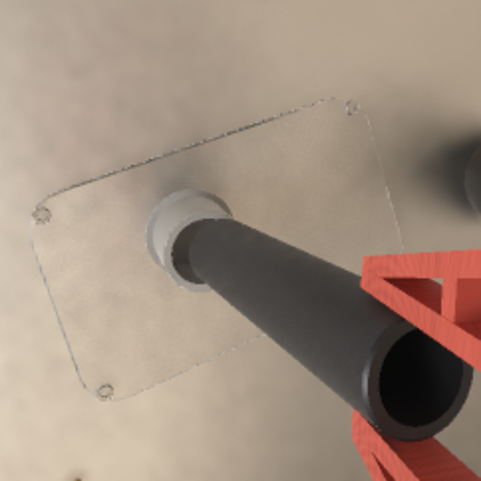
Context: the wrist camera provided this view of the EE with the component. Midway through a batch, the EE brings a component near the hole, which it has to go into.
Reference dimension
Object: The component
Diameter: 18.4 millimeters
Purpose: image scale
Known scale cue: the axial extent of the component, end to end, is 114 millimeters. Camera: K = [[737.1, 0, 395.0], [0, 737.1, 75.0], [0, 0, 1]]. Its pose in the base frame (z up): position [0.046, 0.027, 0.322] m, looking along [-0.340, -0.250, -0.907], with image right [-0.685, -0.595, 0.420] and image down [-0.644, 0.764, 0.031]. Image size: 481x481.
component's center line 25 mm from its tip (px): (247, 267)
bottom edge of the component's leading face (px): (223, 284)
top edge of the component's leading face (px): (221, 218)
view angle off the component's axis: 17°
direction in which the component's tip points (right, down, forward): [-0.46, 0.06, 0.89]
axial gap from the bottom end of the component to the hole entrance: 12.1 mm
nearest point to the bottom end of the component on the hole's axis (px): (213, 262)
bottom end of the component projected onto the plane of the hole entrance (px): (213, 241)
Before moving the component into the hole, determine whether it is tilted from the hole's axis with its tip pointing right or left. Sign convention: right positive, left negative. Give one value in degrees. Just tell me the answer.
-3
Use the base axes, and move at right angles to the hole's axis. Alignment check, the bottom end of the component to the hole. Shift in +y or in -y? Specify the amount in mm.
+y, 3.7 mm
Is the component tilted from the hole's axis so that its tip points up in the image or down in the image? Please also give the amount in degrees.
down, 5°
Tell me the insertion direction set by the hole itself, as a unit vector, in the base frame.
[0.00, 0.00, -1.00]
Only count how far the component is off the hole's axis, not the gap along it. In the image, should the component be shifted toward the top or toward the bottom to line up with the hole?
Toward the bottom
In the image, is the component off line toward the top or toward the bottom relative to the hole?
Toward the top
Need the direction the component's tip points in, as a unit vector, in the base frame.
[-0.02, 0.09, -1.00]
